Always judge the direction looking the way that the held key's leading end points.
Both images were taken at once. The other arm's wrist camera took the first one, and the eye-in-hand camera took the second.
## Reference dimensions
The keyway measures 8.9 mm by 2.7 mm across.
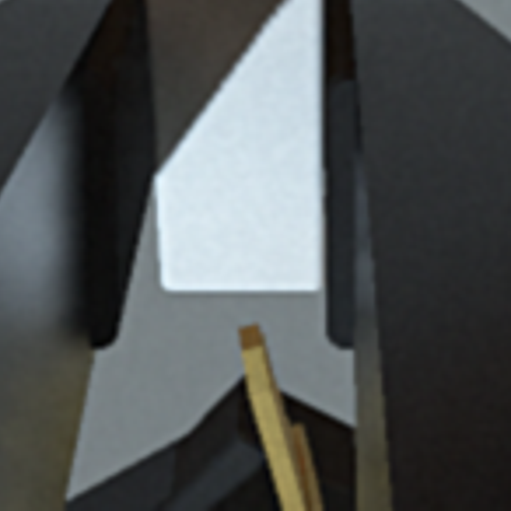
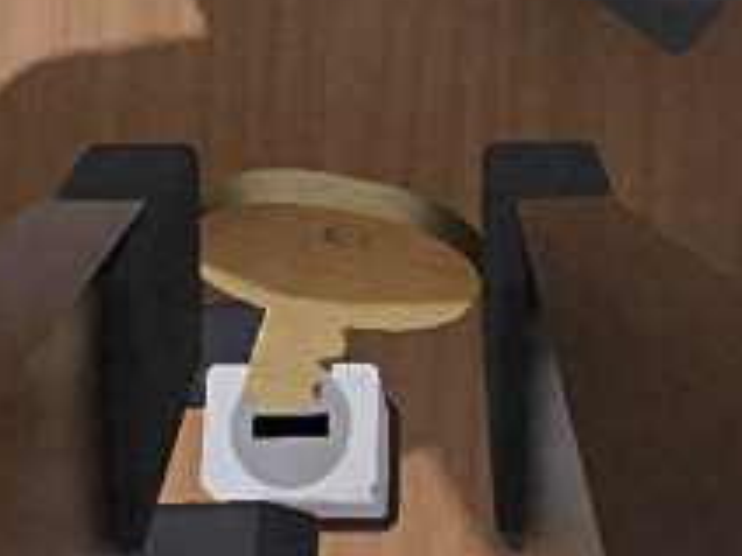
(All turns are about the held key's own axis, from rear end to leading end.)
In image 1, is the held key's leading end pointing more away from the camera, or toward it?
toward
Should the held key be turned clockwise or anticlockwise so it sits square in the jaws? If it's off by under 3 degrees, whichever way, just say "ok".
anticlockwise
